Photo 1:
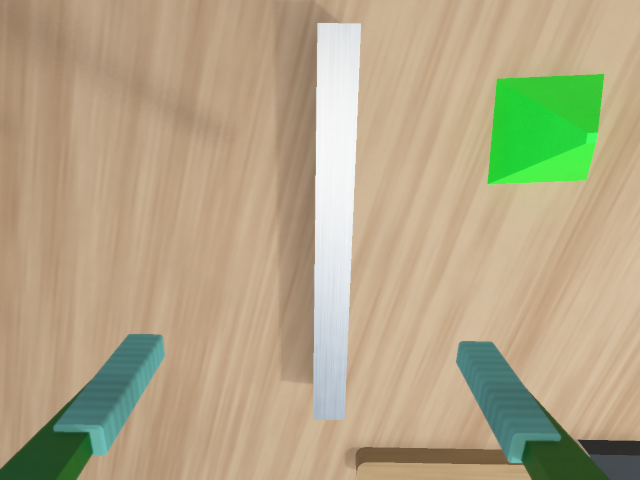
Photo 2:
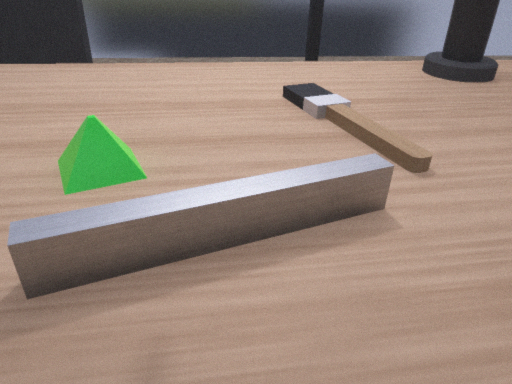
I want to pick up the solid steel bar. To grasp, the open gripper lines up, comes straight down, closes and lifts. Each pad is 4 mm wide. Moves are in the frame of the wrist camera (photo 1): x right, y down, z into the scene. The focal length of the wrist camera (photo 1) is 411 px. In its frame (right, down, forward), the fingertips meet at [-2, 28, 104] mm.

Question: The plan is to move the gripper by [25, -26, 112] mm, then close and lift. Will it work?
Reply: Yes

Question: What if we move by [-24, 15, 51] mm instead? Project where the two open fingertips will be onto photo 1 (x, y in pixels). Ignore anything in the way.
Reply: [153, 351] and [349, 355]

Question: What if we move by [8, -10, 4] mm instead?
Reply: [200, 304] and [481, 310]

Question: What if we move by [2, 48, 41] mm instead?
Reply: [214, 451] and [423, 455]

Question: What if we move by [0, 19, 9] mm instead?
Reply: [176, 407] and [446, 413]
